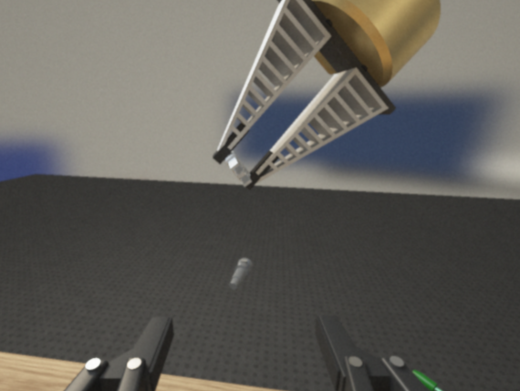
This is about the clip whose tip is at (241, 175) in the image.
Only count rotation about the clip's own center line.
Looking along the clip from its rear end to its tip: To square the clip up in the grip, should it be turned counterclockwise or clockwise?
Clockwise

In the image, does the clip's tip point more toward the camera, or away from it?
Toward
